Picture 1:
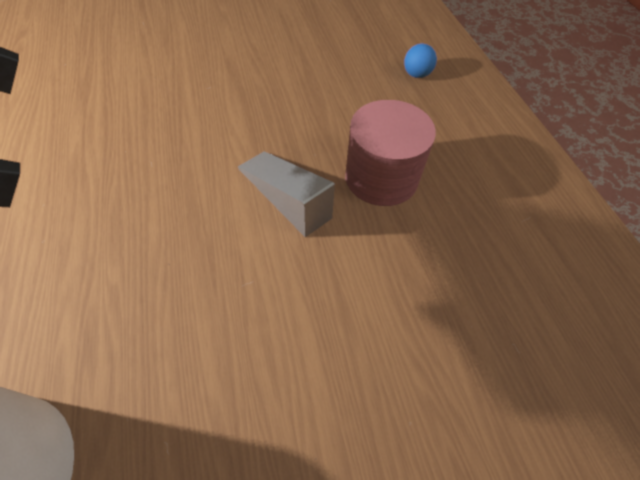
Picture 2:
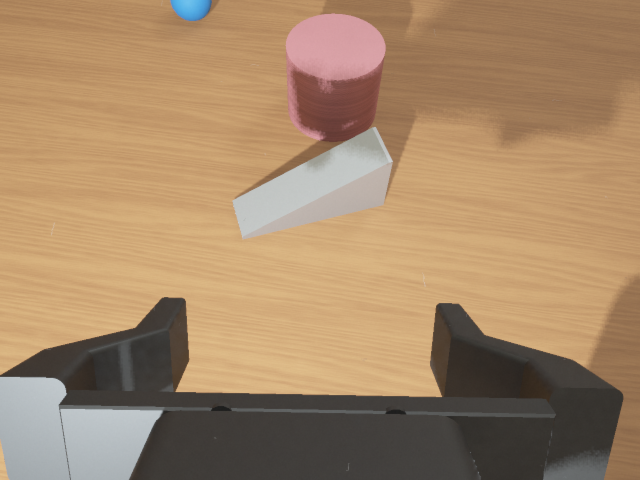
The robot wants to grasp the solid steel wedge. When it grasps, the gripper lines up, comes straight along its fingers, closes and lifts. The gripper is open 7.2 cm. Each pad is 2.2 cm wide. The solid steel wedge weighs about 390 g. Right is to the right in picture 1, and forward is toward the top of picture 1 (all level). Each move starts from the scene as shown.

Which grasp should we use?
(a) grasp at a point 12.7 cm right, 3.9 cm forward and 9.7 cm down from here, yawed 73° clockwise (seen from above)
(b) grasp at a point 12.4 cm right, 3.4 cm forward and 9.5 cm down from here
(a)

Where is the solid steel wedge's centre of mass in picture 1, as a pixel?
(292, 191)

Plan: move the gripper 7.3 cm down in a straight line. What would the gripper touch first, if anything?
Nothing

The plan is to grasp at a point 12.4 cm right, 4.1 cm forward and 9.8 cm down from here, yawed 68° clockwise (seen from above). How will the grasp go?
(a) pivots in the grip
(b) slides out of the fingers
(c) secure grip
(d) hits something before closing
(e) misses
c

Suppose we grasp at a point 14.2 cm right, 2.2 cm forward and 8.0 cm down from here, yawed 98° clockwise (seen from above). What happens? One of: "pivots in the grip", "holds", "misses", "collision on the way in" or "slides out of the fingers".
collision on the way in

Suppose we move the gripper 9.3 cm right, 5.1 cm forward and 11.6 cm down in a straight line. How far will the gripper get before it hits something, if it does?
About 14.2 cm

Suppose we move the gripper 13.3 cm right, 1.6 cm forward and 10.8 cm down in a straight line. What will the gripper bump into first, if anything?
The solid steel wedge

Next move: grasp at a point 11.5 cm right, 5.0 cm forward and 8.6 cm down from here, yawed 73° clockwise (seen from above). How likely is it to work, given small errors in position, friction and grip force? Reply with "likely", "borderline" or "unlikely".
borderline
